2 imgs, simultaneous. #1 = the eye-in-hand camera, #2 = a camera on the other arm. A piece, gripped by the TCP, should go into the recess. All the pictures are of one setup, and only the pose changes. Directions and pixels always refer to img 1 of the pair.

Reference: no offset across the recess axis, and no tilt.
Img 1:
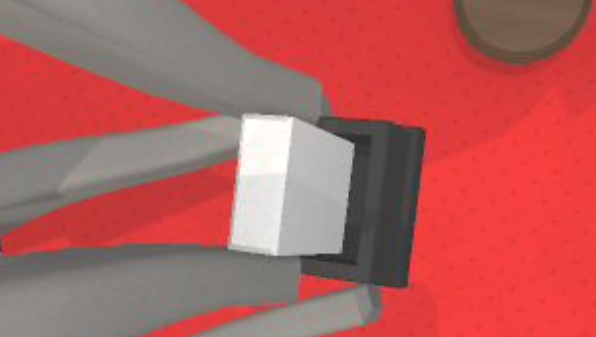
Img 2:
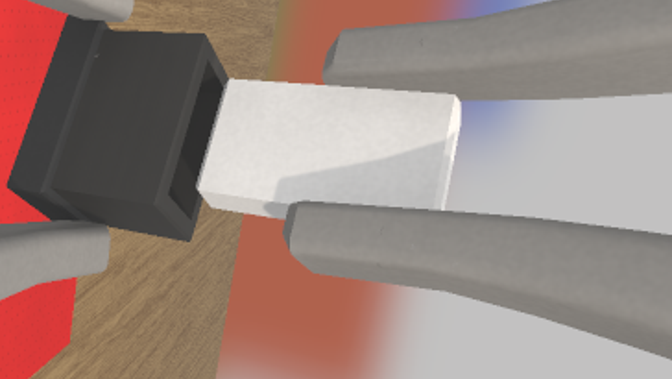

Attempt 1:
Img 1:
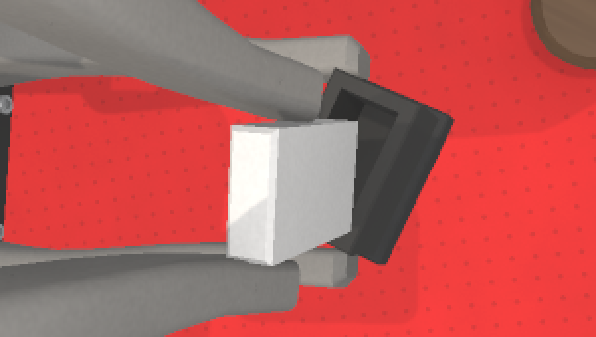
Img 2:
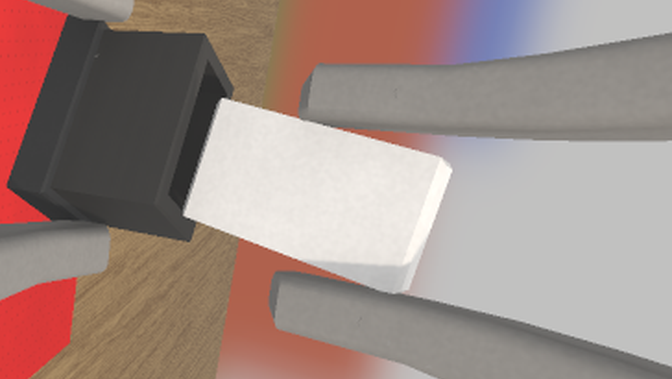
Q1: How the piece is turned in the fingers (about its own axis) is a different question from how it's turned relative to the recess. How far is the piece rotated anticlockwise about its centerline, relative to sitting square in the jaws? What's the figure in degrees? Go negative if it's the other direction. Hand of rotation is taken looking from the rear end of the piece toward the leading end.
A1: 0
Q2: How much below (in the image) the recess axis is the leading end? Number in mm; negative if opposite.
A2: +2
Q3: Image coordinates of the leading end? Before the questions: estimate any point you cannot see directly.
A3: [336, 174]
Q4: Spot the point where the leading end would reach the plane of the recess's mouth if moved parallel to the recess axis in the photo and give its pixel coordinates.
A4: [339, 175]
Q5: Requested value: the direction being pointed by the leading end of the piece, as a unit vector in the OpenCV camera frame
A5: [0.44, -0.15, 0.88]
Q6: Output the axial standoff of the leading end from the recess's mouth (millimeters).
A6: 2 mm

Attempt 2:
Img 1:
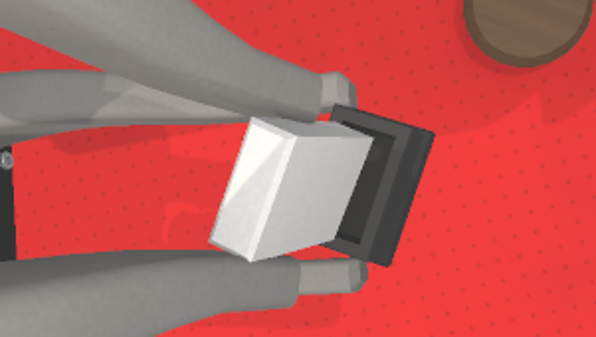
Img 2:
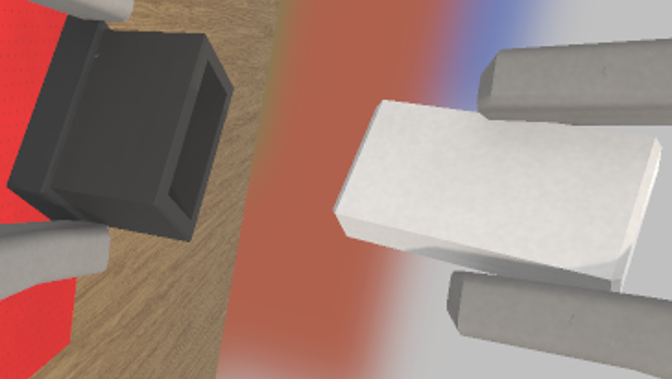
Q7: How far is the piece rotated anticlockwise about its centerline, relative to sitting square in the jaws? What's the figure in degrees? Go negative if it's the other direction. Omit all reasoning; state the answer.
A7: -18
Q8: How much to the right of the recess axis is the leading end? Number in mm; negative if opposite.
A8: +2
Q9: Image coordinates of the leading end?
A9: [336, 181]
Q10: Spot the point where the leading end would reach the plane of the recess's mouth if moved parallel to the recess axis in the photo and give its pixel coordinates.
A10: [361, 186]
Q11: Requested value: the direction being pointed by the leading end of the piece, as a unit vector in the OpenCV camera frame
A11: [0.44, -0.10, 0.89]
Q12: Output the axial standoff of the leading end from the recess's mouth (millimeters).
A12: 23 mm

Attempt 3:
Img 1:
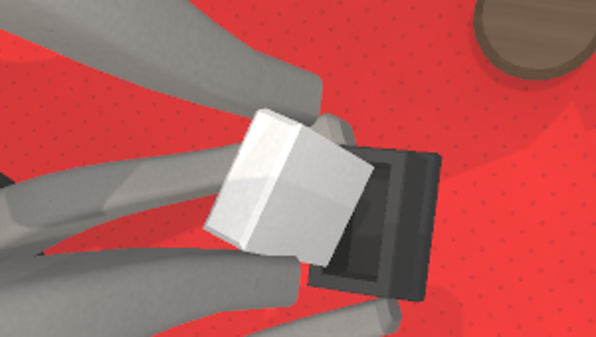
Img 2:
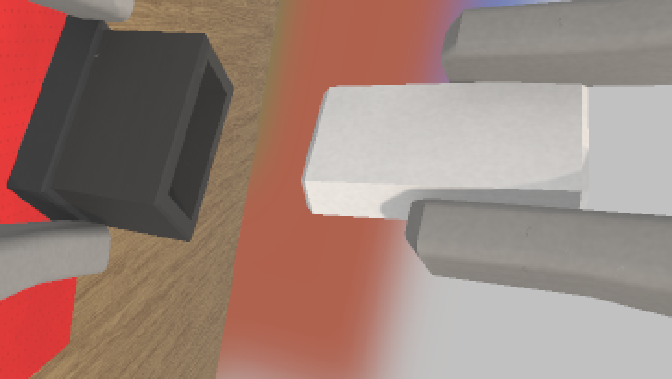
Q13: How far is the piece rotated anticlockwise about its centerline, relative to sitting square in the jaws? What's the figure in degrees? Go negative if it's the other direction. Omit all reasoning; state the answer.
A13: -18
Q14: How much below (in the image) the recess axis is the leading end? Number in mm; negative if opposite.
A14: -1
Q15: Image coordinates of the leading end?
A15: [333, 209]
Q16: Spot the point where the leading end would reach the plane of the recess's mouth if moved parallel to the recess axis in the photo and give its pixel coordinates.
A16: [362, 213]
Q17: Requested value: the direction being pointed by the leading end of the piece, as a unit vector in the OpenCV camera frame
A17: [0.43, 0.11, 0.90]
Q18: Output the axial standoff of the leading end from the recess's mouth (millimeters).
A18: 17 mm
